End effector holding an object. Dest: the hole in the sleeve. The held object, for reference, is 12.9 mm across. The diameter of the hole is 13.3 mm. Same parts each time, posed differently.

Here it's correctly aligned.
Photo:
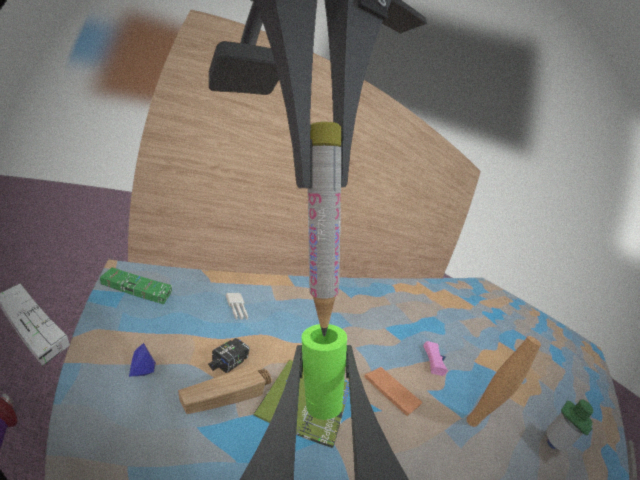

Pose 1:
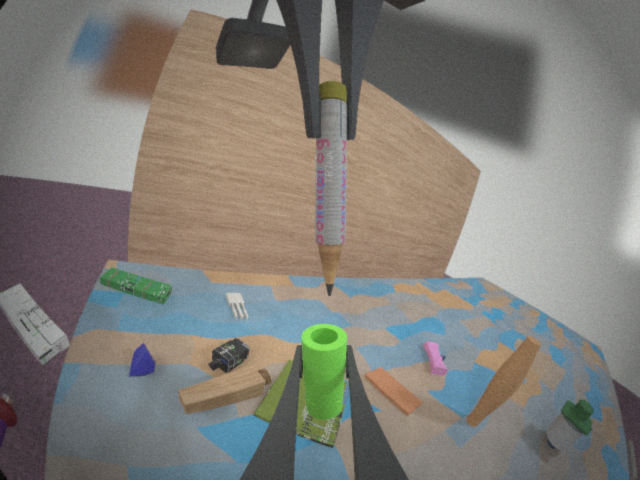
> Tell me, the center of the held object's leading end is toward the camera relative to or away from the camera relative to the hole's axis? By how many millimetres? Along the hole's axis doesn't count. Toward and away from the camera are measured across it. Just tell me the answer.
1.5 mm away
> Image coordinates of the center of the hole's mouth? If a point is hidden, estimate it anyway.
(324, 335)
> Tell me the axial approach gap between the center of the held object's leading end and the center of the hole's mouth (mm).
21.4

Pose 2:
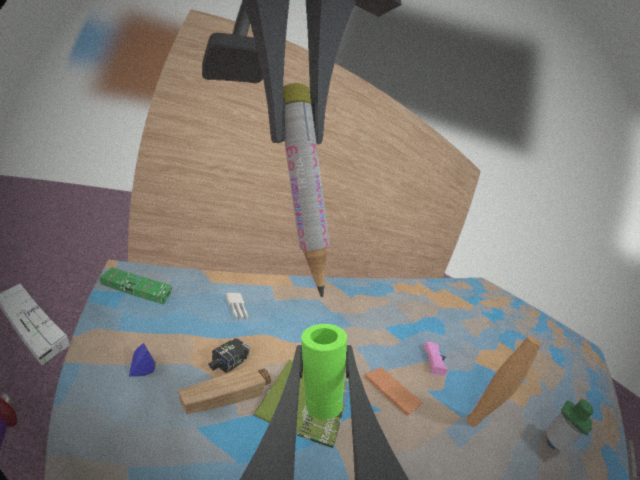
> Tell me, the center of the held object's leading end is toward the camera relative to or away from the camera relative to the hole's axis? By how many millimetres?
3.8 mm away
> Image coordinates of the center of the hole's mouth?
(324, 335)
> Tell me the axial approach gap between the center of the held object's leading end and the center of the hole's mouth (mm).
19.6

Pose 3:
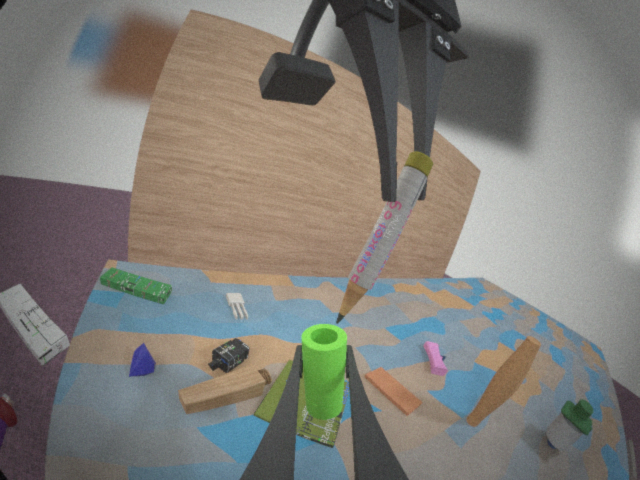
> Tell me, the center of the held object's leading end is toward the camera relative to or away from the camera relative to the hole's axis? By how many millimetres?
9.0 mm away
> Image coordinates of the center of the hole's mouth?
(324, 335)
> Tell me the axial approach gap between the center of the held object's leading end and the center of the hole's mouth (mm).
1.5

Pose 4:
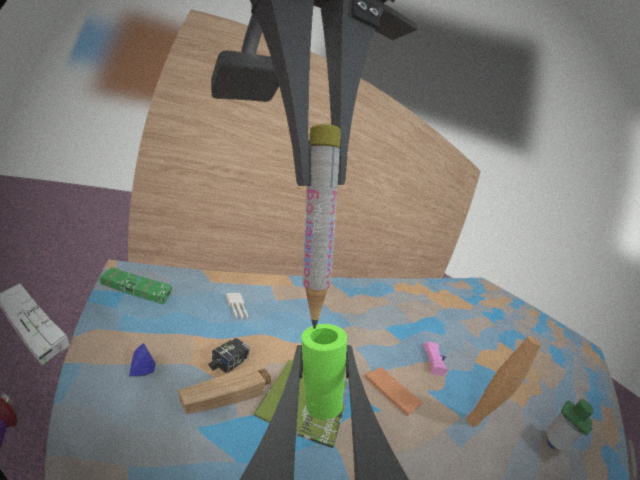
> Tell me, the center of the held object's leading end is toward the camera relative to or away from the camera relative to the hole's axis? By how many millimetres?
5.2 mm away
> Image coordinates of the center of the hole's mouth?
(324, 335)
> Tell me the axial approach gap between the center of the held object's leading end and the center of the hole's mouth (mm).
1.0
